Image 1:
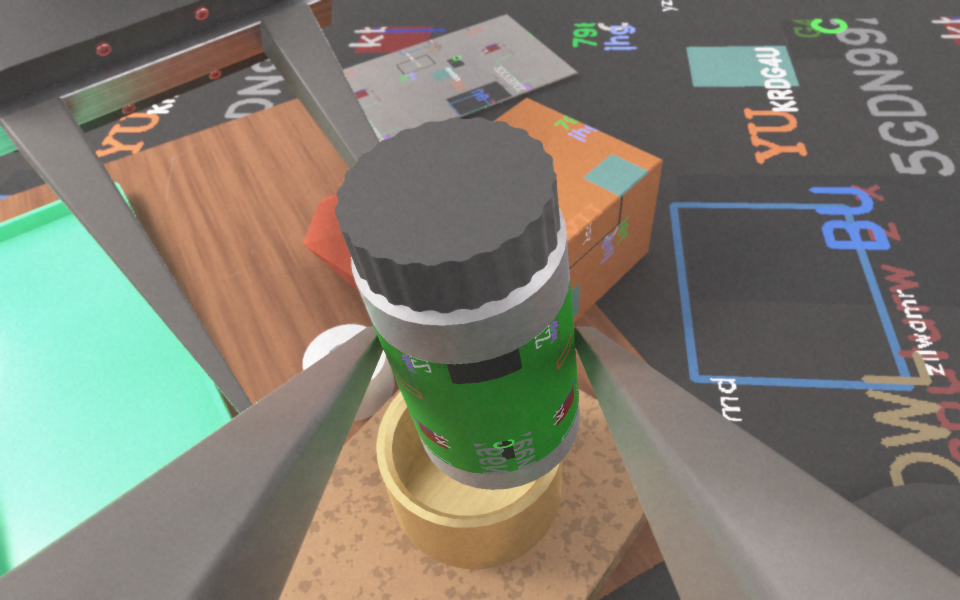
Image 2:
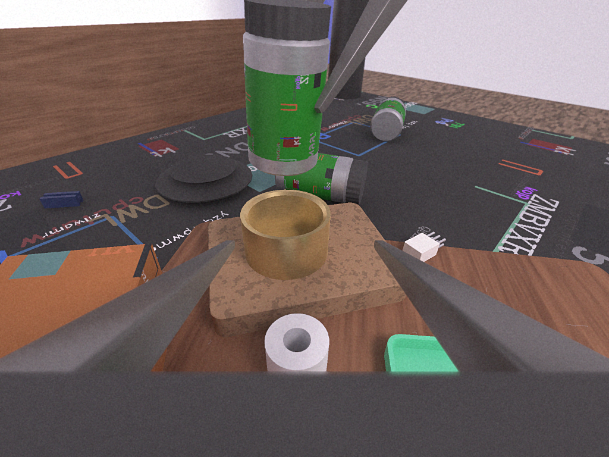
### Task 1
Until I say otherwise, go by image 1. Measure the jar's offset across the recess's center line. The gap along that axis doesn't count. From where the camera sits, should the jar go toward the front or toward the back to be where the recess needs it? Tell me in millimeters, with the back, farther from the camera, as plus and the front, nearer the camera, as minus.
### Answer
+11.8 mm

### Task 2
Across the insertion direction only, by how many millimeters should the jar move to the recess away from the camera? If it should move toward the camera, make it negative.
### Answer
+11.8 mm

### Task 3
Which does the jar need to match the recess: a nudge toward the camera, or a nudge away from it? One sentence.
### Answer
It needs a nudge away from the camera.

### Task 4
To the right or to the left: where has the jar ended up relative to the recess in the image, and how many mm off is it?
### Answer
To the right, 9.2 mm

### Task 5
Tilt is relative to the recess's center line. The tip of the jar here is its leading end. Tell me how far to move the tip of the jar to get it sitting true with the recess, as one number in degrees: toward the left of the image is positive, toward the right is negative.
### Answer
4°

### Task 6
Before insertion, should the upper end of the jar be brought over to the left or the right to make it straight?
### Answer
right

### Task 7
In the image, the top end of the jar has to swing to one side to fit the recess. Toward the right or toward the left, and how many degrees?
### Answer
Toward the right, 4°
